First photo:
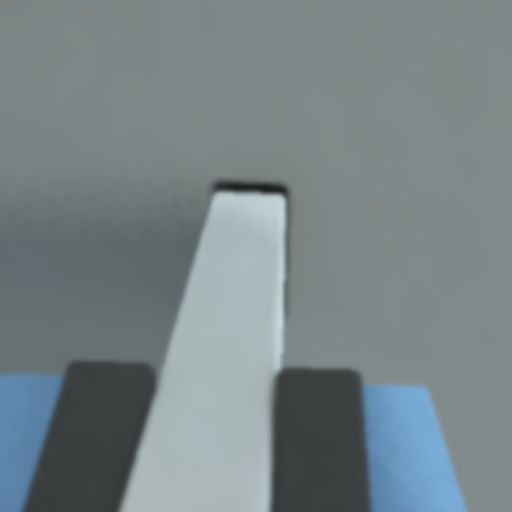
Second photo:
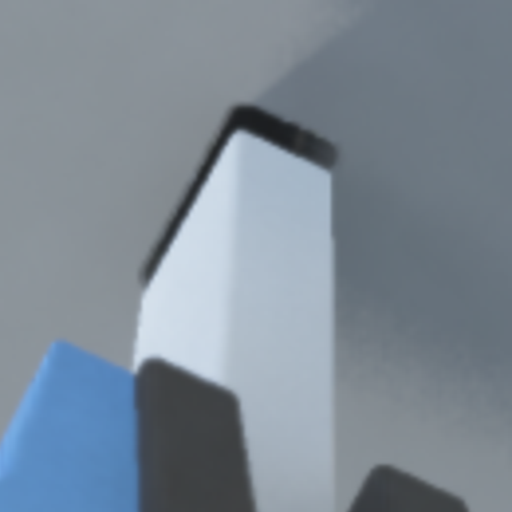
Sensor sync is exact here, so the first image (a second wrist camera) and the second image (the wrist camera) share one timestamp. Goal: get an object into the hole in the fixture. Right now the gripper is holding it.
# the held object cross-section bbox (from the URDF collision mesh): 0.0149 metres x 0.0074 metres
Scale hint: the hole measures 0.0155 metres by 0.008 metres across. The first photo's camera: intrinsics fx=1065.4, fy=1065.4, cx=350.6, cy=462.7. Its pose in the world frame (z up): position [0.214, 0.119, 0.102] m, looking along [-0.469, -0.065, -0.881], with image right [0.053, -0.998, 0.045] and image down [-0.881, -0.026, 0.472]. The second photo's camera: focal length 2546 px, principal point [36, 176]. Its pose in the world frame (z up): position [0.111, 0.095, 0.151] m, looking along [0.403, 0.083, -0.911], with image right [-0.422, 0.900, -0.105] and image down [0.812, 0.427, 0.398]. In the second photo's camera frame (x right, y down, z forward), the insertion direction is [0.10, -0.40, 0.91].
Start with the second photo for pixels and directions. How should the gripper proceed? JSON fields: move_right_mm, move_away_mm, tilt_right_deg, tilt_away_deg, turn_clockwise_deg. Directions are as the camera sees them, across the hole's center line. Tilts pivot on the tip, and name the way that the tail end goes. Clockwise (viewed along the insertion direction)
{"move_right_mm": 0.2, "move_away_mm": -0.1, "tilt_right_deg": 0, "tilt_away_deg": 0, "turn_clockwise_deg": 0}
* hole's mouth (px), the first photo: [249, 255]
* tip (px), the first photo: [248, 264]
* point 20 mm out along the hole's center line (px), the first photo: [240, 320]
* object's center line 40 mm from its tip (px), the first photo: [223, 434]
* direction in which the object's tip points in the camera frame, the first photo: [-0.04, -0.47, 0.88]
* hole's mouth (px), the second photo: [239, 217]
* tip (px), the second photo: [235, 240]
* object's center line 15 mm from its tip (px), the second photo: [228, 342]
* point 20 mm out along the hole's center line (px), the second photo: [229, 350]
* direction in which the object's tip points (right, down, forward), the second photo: [0.10, -0.40, 0.91]
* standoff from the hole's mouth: 4 mm
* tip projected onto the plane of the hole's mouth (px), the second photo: [237, 218]
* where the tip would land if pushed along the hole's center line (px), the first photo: [250, 254]
